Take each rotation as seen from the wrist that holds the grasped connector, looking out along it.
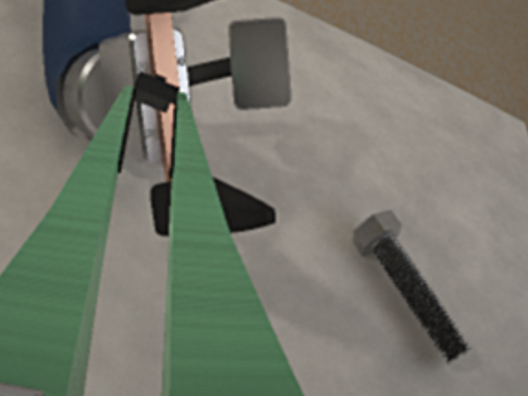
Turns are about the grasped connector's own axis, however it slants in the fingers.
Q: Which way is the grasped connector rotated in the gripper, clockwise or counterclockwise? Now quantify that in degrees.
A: Clockwise, 16°
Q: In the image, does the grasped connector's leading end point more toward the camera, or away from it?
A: Away
